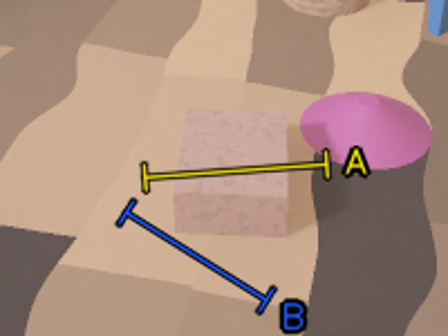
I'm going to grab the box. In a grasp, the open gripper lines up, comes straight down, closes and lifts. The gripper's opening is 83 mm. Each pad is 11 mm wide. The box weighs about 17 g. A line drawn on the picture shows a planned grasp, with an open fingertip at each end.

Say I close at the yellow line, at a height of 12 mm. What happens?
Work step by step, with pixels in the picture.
Open fingertips: [145, 177] and [326, 164]
Way in: clear.
The fingers overlap it by 11 mm from their tips.
Width at the pads: 49 mm
Once gripped, the pads press on it about 10° from head-on.
Weight: about 17 g
Center of mass: [233, 170], 1 mm horizontally from the middle of where it's gripped
The pads can hold that.
Answer: It's held firmly, and lifts cleanly.
